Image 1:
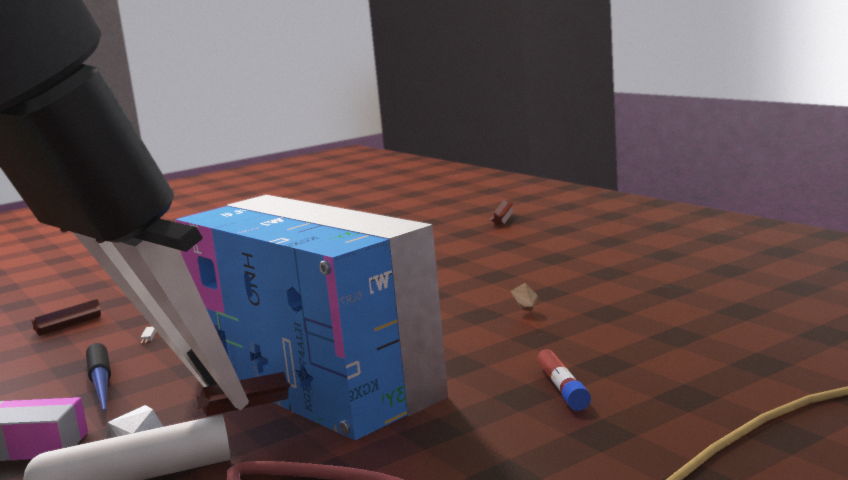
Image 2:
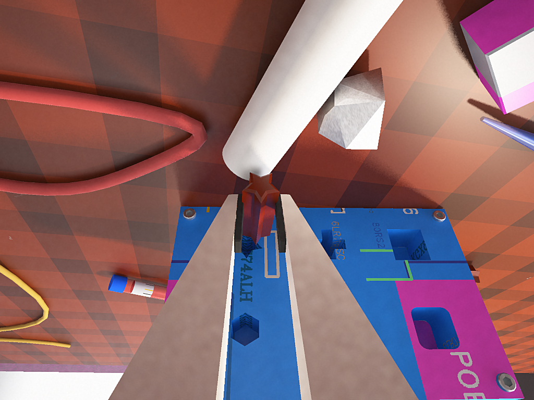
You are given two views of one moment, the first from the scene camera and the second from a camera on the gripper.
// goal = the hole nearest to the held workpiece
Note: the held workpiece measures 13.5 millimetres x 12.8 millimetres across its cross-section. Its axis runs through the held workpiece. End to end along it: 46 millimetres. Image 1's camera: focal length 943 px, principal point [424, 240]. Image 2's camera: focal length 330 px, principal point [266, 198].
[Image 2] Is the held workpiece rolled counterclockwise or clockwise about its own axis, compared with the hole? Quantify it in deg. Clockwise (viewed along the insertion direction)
0°
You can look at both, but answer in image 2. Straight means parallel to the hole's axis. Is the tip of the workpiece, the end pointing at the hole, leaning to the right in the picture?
No
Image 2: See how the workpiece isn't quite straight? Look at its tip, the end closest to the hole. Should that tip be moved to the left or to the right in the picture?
Right
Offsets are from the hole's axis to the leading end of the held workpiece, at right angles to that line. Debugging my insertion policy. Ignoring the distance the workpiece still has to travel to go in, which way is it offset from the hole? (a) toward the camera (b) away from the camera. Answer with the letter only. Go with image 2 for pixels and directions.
b
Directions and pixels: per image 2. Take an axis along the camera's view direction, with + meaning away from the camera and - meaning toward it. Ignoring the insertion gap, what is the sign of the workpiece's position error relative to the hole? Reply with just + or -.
+
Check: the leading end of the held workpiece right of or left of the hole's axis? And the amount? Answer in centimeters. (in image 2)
Right, 0.44 cm
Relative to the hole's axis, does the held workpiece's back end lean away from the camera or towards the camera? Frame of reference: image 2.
Towards
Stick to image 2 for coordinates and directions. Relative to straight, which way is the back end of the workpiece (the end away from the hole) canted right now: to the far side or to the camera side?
Camera side
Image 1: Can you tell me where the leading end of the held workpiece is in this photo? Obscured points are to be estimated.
[285, 385]
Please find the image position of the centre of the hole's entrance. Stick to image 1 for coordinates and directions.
[304, 378]
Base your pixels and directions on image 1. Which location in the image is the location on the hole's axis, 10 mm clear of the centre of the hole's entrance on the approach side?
[288, 385]
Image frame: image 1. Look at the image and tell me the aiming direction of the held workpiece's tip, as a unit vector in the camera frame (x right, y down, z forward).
[0.75, -0.07, 0.65]
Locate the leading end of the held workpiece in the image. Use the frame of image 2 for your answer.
[255, 231]
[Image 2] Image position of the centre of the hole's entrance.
[246, 243]
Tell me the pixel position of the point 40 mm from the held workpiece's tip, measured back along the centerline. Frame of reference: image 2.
[260, 192]
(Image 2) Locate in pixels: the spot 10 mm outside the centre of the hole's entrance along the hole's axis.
[246, 233]
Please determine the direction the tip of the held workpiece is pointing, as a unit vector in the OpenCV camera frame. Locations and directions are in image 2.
[-0.07, 0.46, 0.89]
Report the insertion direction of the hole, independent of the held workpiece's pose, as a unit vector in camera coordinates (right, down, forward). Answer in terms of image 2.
[-0.04, 0.60, 0.80]
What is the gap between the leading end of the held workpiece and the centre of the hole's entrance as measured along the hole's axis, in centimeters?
0.90 cm
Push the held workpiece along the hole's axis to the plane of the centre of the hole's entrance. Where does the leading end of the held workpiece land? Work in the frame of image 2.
[255, 241]
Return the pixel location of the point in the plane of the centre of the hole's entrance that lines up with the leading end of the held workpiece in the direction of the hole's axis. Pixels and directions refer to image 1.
[300, 379]
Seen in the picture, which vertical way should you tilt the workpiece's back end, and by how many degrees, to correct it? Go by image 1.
Down, 9°
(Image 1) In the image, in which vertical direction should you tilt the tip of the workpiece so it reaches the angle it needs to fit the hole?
Up
